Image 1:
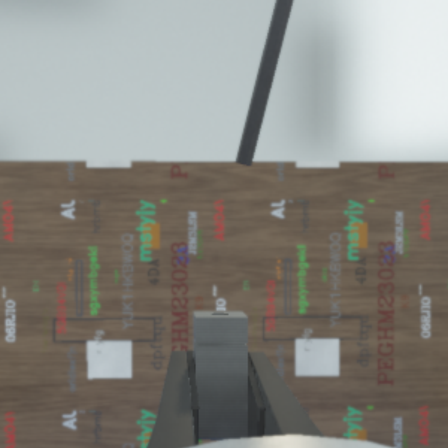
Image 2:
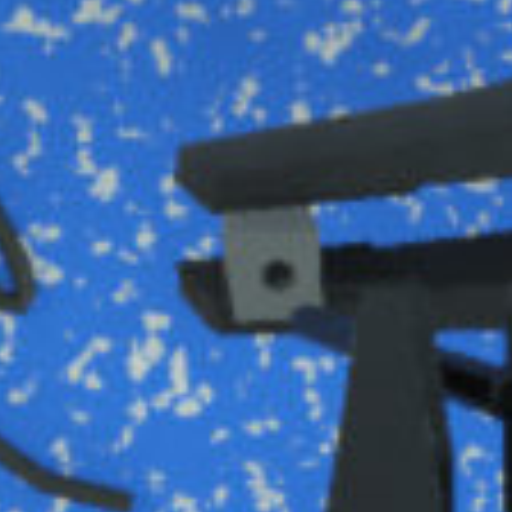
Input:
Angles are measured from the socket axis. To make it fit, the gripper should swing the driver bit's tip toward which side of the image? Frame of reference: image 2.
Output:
Right

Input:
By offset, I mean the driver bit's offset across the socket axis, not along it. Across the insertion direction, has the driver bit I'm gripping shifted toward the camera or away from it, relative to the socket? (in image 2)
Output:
It has shifted toward the camera.

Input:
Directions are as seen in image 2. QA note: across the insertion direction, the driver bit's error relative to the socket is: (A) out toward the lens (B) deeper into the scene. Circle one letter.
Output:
A

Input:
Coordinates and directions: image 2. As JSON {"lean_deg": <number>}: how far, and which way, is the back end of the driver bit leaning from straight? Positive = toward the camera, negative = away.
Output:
{"lean_deg": 11}

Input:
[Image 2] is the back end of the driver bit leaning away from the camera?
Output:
no
